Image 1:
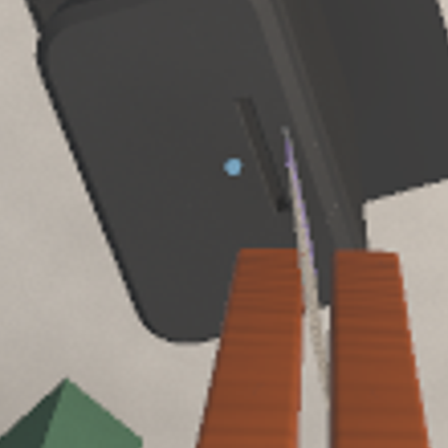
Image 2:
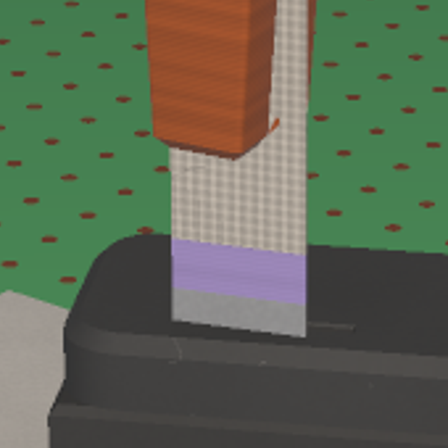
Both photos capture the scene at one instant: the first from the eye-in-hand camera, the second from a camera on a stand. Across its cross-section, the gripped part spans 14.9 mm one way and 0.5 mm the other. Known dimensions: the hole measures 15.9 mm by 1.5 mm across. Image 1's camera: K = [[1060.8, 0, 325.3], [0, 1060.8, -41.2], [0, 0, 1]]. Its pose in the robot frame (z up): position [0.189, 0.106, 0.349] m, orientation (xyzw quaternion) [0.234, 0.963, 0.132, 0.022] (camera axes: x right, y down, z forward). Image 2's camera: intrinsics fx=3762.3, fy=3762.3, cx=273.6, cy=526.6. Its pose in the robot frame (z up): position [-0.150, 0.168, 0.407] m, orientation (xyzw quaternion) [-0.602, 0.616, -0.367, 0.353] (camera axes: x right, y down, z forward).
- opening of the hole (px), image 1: (262, 157)
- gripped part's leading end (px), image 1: (296, 181)
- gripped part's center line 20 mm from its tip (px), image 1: (307, 265)
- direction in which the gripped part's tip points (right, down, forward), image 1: [-0.08, -0.24, 0.97]
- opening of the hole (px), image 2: (280, 324)
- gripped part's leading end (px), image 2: (239, 327)
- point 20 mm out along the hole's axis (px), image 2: (282, 154)
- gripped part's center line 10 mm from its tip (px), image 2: (238, 245)
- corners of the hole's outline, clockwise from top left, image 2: (209, 315), (353, 326), (351, 332), (207, 321)
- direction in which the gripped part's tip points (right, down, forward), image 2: [0.00, 0.84, 0.54]
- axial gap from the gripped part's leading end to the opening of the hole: 1 mm
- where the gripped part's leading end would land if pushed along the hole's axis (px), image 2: (239, 333)
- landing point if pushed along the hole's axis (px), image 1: (296, 178)
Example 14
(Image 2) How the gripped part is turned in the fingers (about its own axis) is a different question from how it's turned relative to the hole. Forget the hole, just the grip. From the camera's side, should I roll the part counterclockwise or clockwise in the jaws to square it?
clockwise
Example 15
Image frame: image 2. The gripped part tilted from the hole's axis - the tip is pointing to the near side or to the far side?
far side
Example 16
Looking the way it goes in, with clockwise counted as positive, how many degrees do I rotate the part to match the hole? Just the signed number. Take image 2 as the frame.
-6
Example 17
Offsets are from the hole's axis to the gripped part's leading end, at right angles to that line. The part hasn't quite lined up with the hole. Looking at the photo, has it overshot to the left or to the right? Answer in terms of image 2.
It has overshot to the left.
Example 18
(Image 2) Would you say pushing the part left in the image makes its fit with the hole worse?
Yes
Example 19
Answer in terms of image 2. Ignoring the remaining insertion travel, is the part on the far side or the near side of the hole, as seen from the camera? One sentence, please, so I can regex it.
It is on the near side.
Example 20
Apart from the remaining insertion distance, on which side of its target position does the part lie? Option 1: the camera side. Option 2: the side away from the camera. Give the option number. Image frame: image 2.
1
